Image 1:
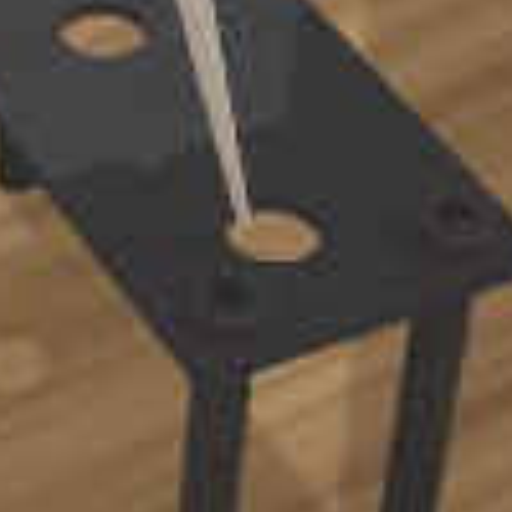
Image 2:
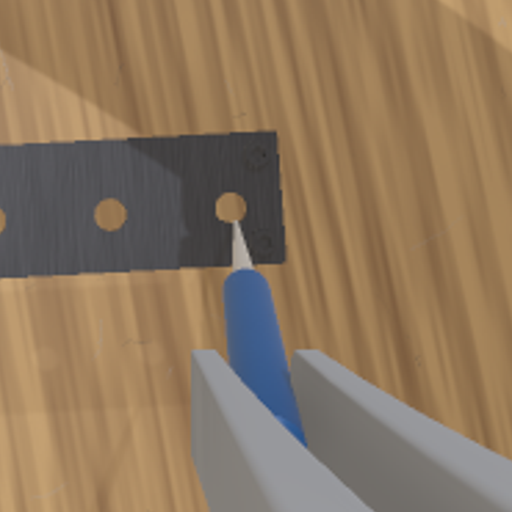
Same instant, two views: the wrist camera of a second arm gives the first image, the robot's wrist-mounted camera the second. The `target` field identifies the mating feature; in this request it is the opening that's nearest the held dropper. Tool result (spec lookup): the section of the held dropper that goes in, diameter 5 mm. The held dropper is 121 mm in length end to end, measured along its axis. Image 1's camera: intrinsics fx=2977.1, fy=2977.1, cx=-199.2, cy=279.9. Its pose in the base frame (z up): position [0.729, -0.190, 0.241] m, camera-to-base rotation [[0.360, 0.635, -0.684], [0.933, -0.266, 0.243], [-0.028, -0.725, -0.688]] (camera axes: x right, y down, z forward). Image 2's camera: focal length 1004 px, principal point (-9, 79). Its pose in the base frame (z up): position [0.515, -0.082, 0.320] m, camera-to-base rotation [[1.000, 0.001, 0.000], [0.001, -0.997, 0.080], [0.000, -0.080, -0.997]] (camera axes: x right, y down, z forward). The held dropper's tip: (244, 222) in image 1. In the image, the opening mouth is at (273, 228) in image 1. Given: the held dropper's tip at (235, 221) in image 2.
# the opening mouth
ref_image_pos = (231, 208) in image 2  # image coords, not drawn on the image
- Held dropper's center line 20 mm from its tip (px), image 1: (198, 18)
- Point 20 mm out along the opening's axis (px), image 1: (294, 38)
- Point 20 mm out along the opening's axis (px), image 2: (253, 212)
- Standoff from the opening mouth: 2 mm
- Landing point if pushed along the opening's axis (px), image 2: (233, 221)
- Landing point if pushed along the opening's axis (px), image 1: (242, 241)
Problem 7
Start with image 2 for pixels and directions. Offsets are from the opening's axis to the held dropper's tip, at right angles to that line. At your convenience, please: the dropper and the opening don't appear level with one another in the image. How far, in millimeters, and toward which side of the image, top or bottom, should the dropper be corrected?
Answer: Toward the top, 3 mm
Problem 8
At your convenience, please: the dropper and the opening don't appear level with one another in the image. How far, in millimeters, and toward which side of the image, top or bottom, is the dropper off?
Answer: Toward the bottom, 3 mm
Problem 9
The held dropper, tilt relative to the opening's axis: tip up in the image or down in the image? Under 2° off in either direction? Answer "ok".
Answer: Up
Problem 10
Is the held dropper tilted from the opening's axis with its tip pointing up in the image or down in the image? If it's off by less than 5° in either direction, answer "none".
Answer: Up
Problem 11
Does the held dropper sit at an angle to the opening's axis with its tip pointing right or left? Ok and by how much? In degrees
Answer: Right, 12°
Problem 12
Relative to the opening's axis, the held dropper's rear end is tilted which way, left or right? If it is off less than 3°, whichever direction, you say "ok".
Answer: Left
